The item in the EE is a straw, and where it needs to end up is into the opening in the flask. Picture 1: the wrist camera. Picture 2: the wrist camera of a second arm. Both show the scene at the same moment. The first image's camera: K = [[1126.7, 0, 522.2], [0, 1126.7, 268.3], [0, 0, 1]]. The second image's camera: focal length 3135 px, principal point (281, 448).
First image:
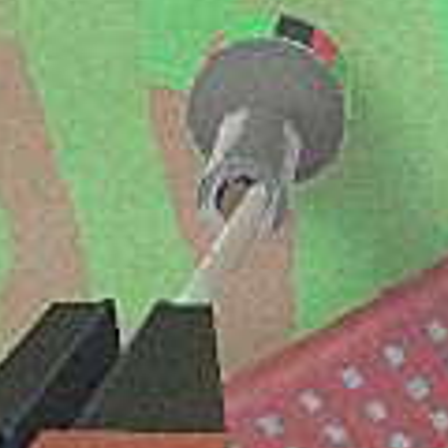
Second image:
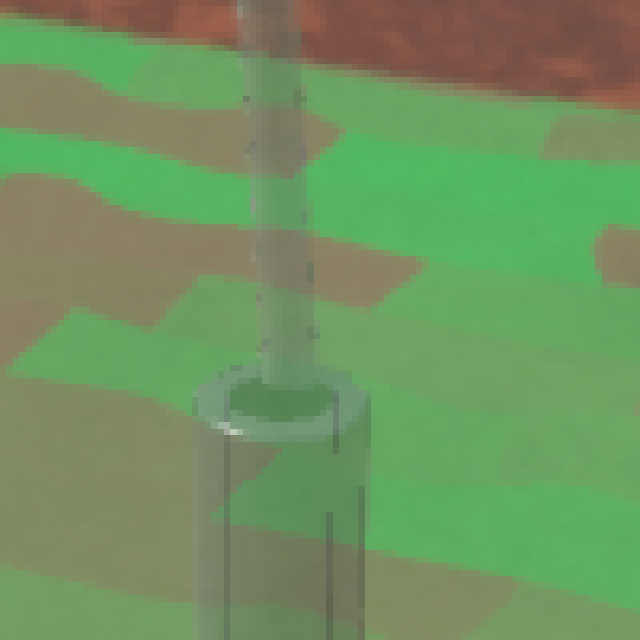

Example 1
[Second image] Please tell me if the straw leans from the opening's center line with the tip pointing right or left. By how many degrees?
3.3 degrees right
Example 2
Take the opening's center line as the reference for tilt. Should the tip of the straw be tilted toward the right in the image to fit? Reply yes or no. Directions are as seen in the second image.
no
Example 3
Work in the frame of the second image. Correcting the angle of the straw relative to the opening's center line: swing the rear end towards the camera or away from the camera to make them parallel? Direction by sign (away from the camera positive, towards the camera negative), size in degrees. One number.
6.2
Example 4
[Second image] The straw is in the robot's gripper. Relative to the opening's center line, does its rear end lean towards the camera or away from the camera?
Towards
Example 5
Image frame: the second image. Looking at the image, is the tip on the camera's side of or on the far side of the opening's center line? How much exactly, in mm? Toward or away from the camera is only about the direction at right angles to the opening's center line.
3 mm to the far side
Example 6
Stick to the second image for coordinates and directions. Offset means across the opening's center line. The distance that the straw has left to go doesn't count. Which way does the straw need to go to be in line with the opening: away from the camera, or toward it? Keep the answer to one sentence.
It needs to go toward the camera.
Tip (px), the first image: (262, 197)
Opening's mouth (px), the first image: (242, 202)
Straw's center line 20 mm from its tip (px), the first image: (234, 243)
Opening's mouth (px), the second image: (281, 397)
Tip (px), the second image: (290, 375)
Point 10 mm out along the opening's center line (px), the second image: (282, 291)
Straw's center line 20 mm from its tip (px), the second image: (277, 174)
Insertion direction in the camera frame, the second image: [-0.01, 0.89, 0.46]
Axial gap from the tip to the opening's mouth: 0 mm
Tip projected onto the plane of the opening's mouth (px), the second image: (289, 380)
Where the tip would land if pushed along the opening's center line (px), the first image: (262, 196)
